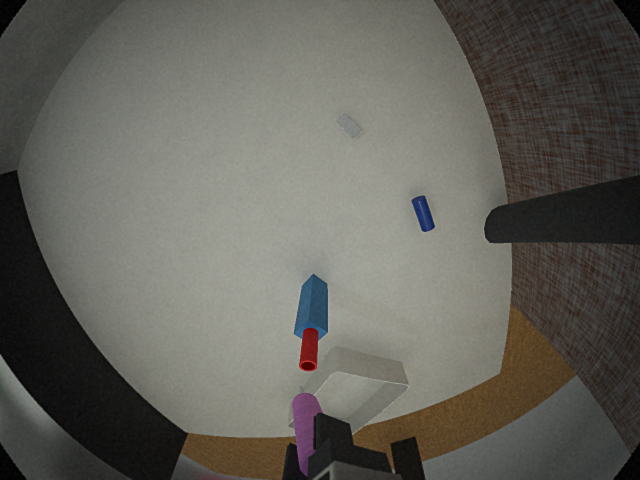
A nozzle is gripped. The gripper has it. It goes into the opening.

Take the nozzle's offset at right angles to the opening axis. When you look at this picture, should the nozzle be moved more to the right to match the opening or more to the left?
right
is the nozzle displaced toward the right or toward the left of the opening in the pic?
toward the left
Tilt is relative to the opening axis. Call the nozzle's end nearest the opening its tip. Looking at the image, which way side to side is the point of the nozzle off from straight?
Left
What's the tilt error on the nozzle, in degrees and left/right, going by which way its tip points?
6.1° left
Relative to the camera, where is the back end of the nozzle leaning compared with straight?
Toward the camera
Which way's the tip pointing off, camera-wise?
Away from the camera.
